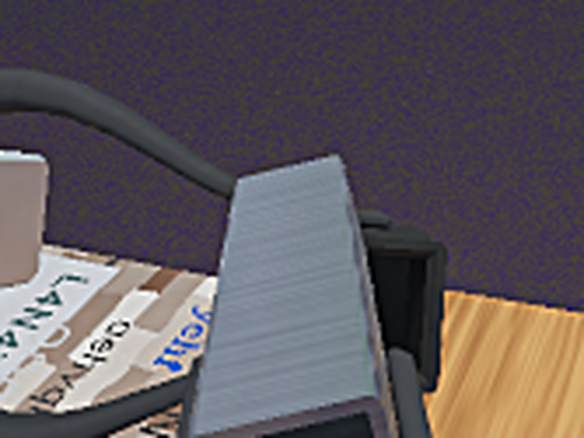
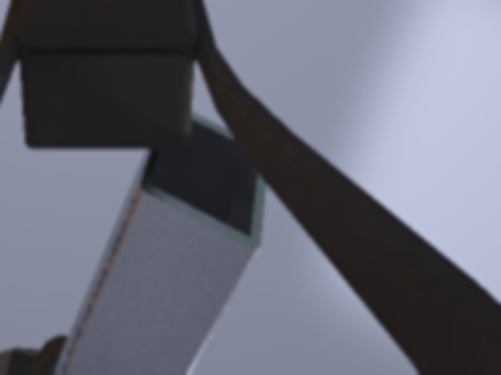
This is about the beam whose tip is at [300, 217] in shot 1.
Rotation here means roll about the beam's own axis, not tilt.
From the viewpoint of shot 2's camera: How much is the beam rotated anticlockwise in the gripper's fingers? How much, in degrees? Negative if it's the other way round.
-13
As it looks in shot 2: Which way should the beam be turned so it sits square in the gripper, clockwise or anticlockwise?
Anticlockwise
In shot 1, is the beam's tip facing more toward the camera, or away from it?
Away
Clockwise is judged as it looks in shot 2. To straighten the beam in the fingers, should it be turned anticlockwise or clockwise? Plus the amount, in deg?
Anticlockwise, 13 degrees
